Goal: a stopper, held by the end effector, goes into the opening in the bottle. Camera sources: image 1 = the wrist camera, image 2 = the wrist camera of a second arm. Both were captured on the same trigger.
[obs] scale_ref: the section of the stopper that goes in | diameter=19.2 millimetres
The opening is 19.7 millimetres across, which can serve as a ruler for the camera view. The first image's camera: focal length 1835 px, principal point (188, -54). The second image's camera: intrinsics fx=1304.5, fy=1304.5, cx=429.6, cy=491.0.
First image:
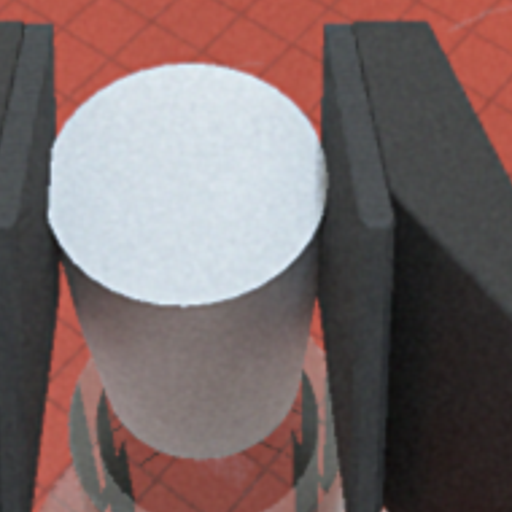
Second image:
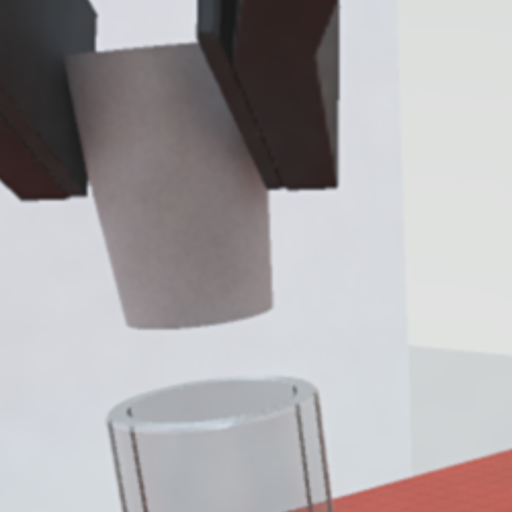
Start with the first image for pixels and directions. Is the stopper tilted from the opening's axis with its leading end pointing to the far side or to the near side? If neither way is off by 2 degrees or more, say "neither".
neither

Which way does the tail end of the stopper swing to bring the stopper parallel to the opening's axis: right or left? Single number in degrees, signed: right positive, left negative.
0

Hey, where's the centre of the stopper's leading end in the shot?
(202, 365)

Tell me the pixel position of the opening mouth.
(207, 418)

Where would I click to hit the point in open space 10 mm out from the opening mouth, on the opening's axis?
(202, 366)

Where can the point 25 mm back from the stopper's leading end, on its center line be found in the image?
(188, 206)

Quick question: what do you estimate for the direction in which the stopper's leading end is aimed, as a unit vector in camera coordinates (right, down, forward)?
[0.05, 0.64, 0.77]

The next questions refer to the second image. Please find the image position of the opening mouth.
(212, 400)

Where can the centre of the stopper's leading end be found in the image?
(200, 314)

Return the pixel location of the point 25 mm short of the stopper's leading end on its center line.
(166, 85)

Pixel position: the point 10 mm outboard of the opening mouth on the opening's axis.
(200, 314)

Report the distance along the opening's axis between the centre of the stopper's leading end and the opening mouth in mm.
10 mm

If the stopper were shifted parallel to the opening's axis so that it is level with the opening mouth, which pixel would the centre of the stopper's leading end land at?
(212, 399)

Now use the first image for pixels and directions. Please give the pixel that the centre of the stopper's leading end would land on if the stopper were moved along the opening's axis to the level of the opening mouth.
(207, 418)
